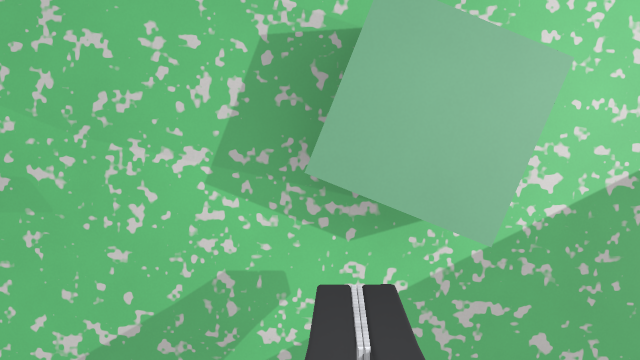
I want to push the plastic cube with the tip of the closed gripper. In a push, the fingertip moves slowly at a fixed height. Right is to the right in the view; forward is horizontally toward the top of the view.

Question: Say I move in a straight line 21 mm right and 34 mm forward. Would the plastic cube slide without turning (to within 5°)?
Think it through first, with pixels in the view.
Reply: The push goes from (355, 299) to (430, 181).
In the view, it goes mostly up.
The center of mass is at (417, 120). Projected to the push's height, it's at (433, 116).
The push's line passes right of the center of mass.
Pushing up, right of the center of mass, turns it counterclockwise.
Answer: No
